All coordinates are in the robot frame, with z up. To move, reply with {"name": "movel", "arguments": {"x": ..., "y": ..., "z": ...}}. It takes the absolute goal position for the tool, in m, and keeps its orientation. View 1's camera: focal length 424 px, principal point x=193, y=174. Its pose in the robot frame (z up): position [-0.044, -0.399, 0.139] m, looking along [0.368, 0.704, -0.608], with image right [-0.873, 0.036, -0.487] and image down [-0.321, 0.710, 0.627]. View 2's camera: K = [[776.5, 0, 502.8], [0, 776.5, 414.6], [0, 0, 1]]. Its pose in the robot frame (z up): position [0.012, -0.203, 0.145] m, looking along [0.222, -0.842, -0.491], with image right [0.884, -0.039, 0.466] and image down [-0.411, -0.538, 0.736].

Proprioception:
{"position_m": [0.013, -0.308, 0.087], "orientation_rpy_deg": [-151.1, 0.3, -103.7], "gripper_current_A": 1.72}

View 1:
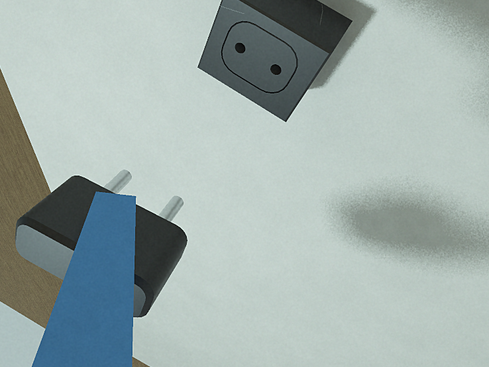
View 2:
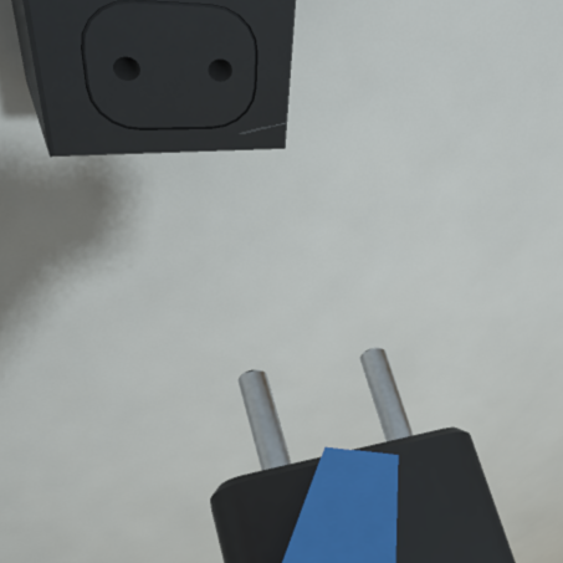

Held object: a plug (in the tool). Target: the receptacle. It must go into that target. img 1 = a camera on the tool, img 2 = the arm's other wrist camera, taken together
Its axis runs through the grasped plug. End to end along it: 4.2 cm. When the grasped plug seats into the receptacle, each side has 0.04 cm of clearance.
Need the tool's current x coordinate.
0.013 m
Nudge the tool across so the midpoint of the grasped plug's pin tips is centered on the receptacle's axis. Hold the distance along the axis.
{"name": "movel", "arguments": {"x": 0.014, "y": -0.308, "z": 0.087}}
